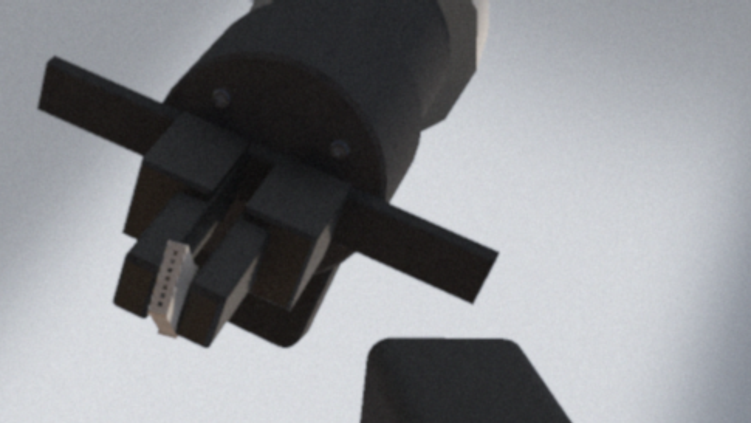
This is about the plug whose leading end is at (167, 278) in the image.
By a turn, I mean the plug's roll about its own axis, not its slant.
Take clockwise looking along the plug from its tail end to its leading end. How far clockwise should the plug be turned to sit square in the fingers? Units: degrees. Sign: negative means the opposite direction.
-10
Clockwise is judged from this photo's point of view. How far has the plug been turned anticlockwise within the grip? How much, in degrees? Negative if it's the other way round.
10
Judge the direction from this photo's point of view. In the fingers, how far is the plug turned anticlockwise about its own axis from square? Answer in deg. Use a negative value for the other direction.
10
